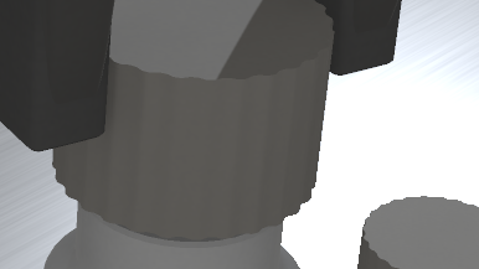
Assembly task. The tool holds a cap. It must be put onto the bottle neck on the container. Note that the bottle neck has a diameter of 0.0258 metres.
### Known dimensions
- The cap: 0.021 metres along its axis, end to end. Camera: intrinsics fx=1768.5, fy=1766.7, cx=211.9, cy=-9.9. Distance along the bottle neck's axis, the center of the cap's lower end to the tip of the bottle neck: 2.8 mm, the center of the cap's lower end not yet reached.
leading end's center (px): (184, 167)
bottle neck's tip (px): (183, 187)
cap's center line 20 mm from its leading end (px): (197, 21)
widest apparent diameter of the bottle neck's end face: 199 px
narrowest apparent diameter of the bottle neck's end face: 103 px
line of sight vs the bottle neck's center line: 58.9 deg
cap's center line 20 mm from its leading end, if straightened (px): (197, 21)
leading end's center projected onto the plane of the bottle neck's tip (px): (183, 187)
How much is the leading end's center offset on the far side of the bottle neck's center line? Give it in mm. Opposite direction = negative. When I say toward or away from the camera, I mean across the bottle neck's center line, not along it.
0.0
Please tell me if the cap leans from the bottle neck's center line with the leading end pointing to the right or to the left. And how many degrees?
0.0 deg
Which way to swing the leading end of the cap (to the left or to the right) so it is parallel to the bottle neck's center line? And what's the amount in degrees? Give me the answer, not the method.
0.0 deg
